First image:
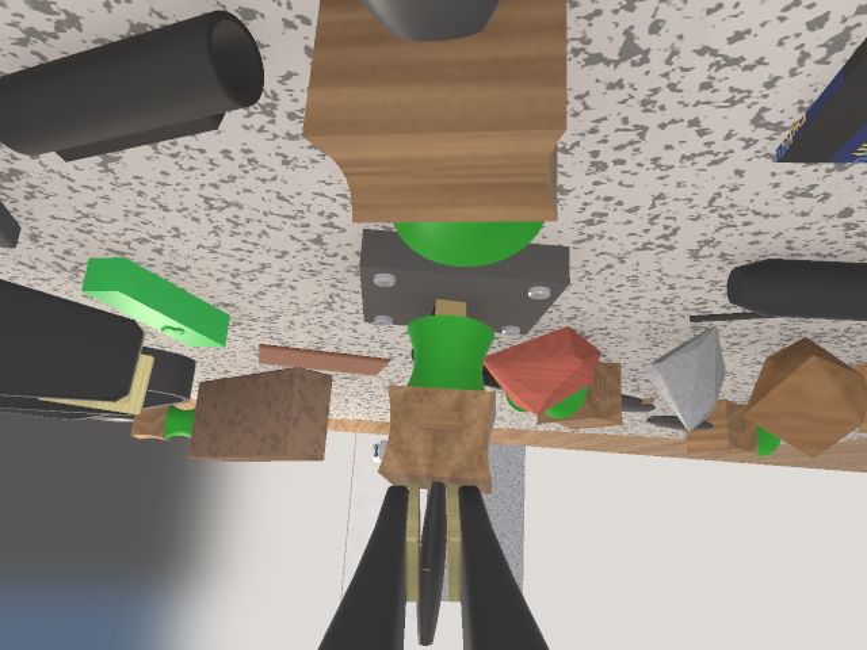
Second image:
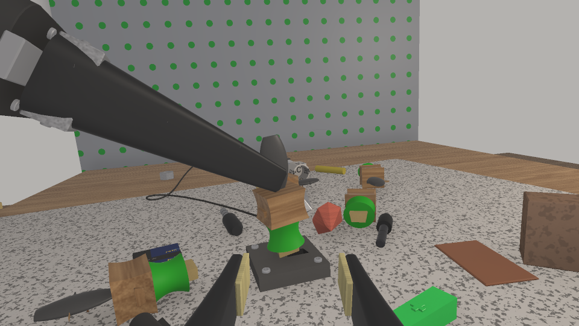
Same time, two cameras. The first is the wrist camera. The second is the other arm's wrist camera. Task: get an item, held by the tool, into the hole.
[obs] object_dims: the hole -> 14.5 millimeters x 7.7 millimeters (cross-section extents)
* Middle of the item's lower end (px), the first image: (452, 310)
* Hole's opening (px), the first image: (446, 314)
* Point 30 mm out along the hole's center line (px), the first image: (440, 429)
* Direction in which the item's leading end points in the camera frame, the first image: [0.09, -0.93, 0.36]
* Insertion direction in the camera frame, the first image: [0.06, -0.96, 0.28]
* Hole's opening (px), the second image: (296, 252)
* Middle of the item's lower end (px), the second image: (287, 252)
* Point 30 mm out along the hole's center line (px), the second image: (293, 207)
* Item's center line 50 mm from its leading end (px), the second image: (276, 178)
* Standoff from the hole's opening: 0.07 cm
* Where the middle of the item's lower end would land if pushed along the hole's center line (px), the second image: (287, 253)
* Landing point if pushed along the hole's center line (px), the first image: (453, 307)

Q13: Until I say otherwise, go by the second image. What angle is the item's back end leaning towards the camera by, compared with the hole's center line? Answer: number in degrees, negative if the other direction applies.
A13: +3

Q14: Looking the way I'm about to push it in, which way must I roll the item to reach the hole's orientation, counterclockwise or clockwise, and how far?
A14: Clockwise, 10°.

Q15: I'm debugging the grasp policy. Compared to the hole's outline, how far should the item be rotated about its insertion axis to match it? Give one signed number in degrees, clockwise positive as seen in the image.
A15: 10°

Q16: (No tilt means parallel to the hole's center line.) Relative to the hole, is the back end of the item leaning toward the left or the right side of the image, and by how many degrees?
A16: Toward the left side, 4 degrees

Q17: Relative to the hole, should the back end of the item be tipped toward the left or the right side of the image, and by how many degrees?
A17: Toward the right side, 4 degrees

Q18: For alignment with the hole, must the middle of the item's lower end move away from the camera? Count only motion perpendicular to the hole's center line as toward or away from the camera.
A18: Yes

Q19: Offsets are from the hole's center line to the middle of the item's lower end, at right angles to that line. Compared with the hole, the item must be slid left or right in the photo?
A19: Right

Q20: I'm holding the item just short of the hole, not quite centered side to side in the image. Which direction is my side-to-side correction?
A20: Rightward.

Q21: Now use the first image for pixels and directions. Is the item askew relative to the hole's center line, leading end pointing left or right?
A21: Right

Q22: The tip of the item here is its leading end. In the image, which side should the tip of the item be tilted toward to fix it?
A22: Left
